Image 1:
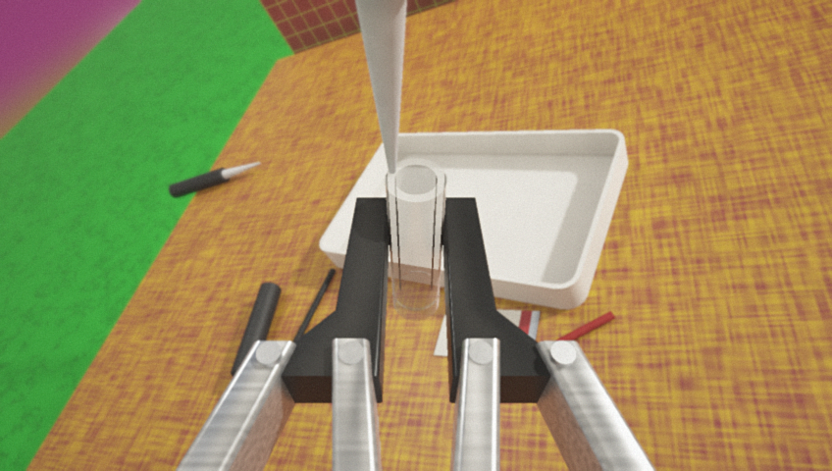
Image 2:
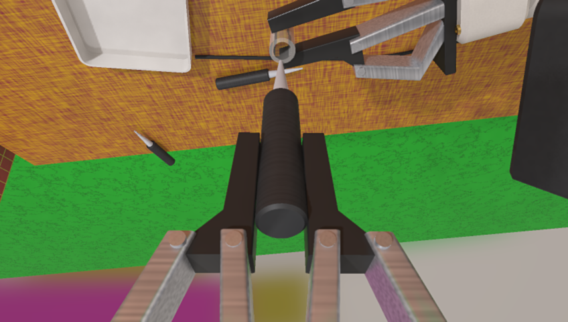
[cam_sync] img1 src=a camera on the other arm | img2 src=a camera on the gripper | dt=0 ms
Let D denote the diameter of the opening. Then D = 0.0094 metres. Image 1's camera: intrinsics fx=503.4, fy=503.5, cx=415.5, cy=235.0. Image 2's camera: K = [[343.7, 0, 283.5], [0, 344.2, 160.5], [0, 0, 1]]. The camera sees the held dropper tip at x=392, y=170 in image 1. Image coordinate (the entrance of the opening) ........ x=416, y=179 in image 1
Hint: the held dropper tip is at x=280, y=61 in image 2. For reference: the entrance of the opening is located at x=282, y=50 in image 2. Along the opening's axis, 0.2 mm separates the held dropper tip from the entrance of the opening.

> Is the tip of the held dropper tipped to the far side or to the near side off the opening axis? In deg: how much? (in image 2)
0.5° to the near side

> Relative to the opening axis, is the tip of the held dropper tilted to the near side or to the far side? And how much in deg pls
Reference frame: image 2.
0.5° to the near side

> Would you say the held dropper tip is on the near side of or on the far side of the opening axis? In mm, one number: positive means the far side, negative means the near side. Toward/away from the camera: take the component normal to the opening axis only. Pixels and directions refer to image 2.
5.8

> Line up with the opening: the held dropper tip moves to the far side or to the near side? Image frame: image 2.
near side

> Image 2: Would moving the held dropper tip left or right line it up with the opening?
right

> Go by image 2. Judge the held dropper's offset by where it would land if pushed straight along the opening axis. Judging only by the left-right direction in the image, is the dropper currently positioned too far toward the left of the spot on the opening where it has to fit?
Yes

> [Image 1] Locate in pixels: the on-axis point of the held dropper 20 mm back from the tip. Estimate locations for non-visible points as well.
x=387, y=94

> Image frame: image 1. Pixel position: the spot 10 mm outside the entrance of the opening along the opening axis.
x=416, y=144

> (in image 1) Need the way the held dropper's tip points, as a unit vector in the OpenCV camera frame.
[0.01, 0.63, 0.78]

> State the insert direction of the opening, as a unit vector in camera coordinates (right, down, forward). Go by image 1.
[0.00, 0.63, 0.78]

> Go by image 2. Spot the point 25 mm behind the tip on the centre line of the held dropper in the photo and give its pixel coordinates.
x=280, y=84

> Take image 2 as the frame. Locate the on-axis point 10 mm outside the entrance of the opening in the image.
x=282, y=58

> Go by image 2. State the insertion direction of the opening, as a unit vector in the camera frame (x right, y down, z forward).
[0.00, -0.64, 0.77]

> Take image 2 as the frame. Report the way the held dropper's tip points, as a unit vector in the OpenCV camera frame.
[-0.01, -0.64, 0.77]

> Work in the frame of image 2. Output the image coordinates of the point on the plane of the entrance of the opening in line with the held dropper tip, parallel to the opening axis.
x=280, y=61

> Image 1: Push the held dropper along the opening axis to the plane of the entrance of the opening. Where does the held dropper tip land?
x=392, y=171

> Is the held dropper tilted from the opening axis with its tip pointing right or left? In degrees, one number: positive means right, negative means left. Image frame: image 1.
0.6
